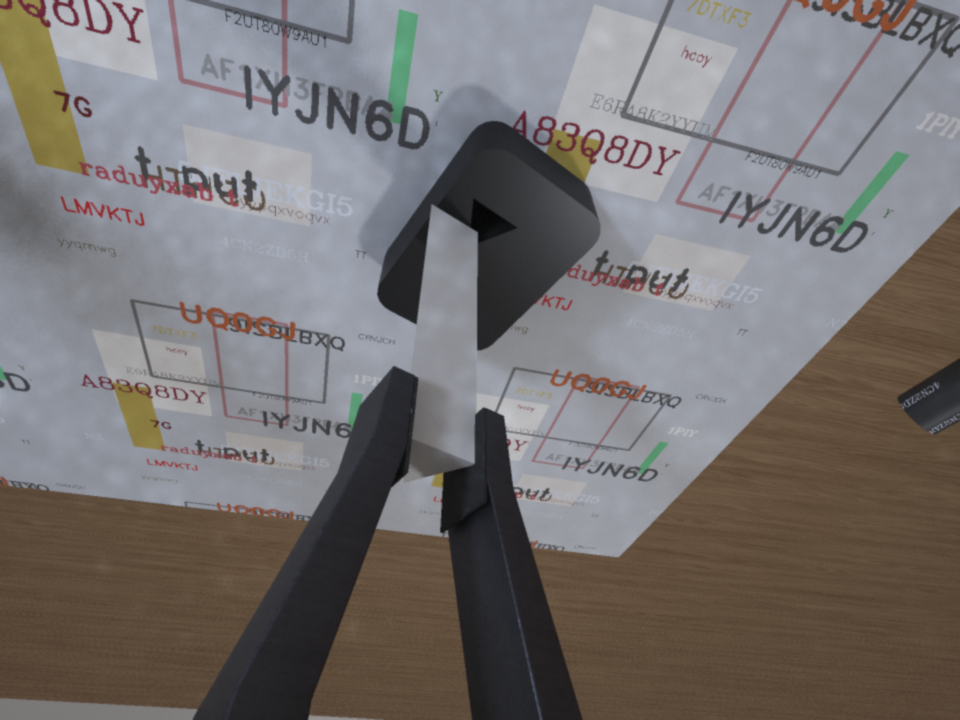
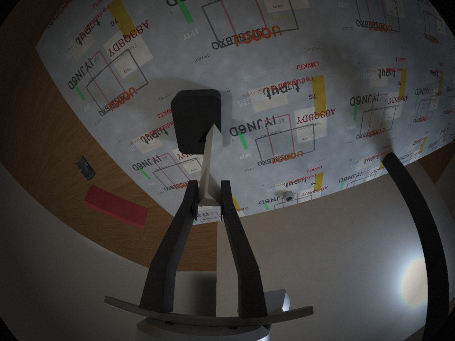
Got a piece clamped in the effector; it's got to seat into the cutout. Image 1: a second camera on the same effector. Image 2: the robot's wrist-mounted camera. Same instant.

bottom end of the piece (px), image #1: (446, 229)
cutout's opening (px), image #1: (486, 225)
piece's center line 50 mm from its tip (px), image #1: (439, 316)
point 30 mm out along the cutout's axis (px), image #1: (487, 272)
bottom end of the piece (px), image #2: (214, 131)
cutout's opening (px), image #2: (205, 138)
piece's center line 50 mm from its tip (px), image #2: (212, 157)
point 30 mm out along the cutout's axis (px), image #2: (203, 153)
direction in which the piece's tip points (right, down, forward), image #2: [0.00, -0.71, 0.70]
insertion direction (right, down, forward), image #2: [0.00, -0.71, 0.70]
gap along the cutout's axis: 0.0 cm
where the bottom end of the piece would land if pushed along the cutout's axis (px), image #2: (214, 131)
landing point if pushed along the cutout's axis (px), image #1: (446, 229)
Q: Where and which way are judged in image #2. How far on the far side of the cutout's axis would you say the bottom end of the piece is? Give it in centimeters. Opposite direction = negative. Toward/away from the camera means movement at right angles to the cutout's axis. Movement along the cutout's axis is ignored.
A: -1.2
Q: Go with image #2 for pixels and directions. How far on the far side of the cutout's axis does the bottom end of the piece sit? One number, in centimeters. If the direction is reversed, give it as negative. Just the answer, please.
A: -1.2
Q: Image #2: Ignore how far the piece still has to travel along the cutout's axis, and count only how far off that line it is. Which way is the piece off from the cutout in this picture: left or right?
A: right
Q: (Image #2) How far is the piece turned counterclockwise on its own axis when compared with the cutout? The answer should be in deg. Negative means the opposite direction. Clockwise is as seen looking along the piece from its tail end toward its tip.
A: 1
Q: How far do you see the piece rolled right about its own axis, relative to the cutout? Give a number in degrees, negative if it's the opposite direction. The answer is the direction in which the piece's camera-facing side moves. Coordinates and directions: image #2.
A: -1
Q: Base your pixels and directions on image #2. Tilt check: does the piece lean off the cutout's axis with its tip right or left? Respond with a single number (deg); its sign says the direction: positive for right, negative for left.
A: 0
